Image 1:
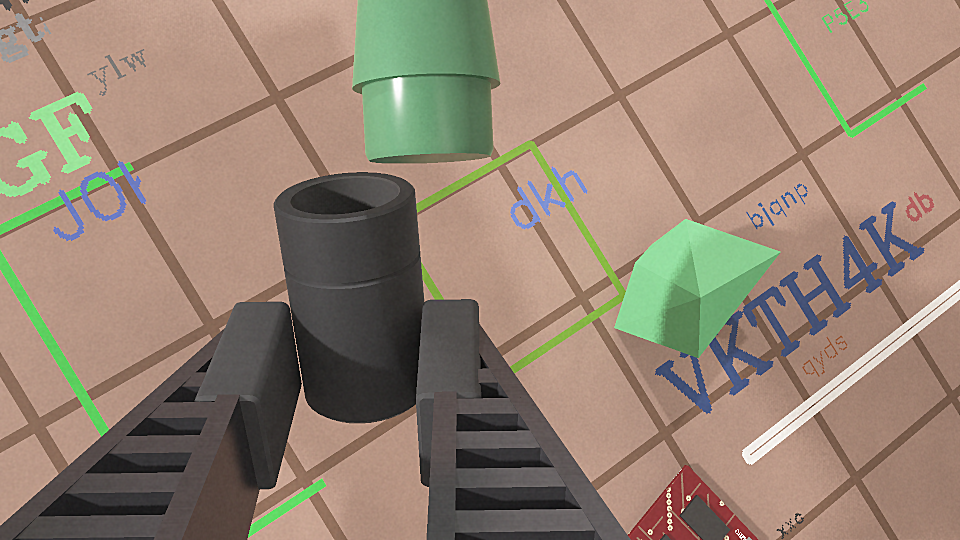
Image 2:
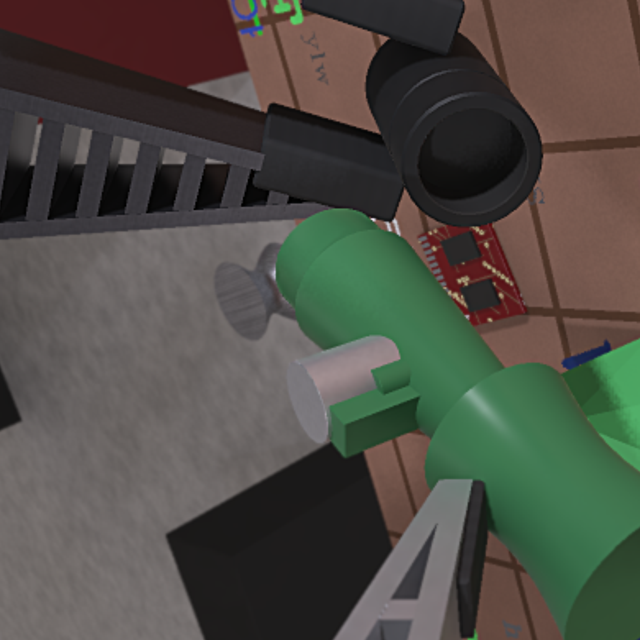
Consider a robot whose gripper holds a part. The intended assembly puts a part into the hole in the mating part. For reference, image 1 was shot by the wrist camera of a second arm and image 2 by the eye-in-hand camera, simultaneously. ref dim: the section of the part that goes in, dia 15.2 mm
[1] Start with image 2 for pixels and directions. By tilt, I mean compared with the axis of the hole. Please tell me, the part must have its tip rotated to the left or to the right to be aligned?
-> To the right.
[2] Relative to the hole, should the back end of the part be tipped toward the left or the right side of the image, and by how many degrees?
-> Toward the left side, 16.8 degrees
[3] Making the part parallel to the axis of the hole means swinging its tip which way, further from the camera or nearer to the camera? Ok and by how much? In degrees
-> further, 14.1 degrees
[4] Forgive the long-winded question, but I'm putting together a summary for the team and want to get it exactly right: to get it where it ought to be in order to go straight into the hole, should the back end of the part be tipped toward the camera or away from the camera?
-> Toward
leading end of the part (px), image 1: (430, 158)
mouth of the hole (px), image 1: (344, 194)
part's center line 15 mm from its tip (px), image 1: (424, 30)
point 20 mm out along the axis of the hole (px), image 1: (327, 54)
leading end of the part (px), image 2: (326, 257)
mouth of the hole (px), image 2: (473, 162)
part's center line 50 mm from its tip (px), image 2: (555, 493)
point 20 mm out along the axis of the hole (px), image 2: (510, 223)
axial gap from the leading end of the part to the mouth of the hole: 11 mm
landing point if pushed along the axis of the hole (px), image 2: (317, 222)
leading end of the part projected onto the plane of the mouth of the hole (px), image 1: (436, 240)
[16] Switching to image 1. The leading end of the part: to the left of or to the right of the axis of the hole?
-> right
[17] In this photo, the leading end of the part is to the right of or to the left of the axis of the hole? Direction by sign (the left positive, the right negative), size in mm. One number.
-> -12
